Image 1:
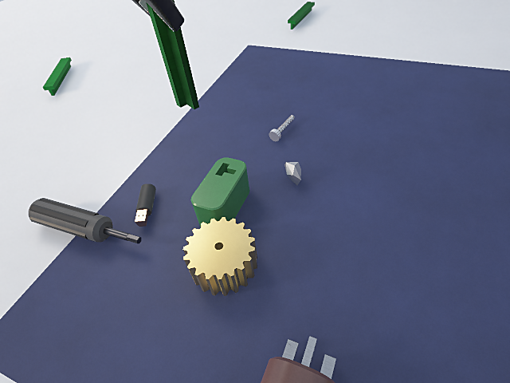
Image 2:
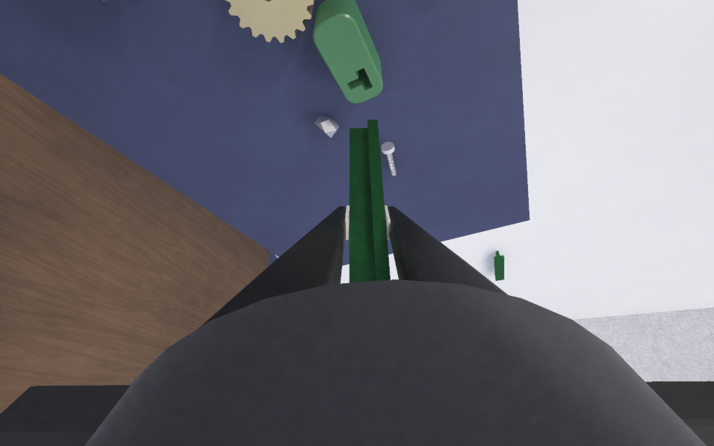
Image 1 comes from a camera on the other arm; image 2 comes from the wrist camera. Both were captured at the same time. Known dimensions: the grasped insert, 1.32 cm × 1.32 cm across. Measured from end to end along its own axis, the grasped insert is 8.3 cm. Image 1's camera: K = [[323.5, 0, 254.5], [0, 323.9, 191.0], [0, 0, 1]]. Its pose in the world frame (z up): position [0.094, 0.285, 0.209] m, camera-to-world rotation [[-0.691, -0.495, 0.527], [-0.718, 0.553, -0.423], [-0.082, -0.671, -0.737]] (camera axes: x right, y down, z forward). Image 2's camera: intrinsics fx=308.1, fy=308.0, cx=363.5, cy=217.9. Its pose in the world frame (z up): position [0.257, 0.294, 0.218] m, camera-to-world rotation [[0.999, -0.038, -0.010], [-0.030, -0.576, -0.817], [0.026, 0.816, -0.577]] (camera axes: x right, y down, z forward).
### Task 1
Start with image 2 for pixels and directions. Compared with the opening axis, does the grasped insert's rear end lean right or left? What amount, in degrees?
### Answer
0.0°
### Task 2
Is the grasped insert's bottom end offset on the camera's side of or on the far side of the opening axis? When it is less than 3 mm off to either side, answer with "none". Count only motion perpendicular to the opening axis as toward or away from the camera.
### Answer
camera's side
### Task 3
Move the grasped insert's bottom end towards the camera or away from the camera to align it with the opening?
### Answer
away
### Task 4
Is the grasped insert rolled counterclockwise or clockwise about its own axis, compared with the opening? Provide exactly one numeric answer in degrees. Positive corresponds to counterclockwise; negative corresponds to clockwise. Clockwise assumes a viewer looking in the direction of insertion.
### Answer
-25.6
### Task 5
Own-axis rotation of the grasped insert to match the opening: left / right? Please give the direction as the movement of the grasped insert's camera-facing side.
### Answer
left
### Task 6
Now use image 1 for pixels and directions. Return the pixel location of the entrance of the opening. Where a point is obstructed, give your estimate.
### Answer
(227, 170)
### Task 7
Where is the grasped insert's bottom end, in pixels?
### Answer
(191, 104)
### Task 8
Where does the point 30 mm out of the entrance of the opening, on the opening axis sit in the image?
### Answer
(221, 141)
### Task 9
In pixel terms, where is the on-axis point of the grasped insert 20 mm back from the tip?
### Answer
(183, 74)
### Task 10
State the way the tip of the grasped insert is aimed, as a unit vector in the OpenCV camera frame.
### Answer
[0.08, 0.67, 0.74]
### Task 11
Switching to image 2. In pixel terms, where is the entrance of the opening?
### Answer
(358, 82)
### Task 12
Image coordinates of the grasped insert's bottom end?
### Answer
(363, 131)
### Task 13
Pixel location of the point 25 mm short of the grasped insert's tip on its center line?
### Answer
(364, 168)
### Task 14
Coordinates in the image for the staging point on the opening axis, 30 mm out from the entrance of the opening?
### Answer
(359, 110)
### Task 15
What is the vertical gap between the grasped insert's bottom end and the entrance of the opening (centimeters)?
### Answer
6.79
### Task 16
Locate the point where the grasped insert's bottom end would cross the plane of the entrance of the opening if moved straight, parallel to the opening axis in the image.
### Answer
(360, 58)
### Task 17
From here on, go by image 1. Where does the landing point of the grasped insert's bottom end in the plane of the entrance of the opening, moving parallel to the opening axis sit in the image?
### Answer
(210, 179)
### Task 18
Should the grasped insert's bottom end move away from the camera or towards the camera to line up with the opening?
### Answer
away
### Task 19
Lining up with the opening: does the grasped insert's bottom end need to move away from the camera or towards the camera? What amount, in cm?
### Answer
0.61 cm away
